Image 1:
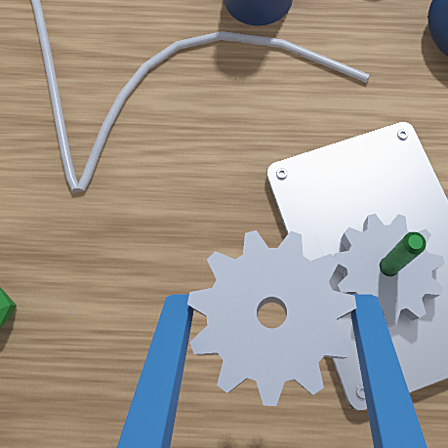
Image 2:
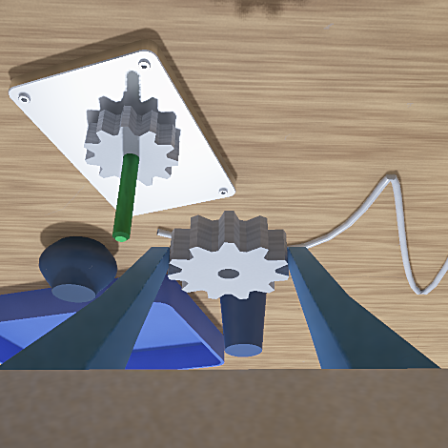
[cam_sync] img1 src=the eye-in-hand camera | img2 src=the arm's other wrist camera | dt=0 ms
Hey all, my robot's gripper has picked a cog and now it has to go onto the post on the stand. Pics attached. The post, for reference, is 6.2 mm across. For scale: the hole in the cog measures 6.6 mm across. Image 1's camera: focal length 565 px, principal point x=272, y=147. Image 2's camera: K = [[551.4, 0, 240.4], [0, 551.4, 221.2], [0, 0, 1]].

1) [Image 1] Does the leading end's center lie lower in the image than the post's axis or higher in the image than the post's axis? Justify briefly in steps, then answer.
Leading end at x=271, y=317, post at x=415, y=241
Gap along the axis ≈ 14.1 mm
Pushed straight on, it lands at x=271, y=322
Its miss has a component of 80.5 px down in the image
Scale that way ≈ 3.88 px/mm
Offset = 80.5 / 3.88 = 20.7 mm
Answer: Lower

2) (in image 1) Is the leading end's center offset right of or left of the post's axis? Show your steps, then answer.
Leading end at x=271, y=317, post at x=415, y=241
Gap along the axis ≈ 14.1 mm
Pushed straight on, it lands at x=271, y=322
Its miss has a component of 147.6 px left
Scale that way ≈ 3.81 px/mm
Offset = 147.6 / 3.81 = 38.7 mm
Answer: Left
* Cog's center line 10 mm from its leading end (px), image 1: x=271, y=312
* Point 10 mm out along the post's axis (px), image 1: x=424, y=233
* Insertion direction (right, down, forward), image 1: [0.00, 0.37, 0.93]
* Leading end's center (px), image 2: x=228, y=243
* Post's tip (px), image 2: x=120, y=239
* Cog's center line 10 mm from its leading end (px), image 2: x=228, y=272
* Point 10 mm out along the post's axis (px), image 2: x=117, y=264
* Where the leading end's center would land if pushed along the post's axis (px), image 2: x=229, y=206

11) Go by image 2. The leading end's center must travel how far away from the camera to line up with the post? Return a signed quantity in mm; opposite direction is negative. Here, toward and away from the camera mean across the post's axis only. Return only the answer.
25.9

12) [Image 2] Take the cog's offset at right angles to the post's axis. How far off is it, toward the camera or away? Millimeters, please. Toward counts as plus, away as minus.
+25.9 mm
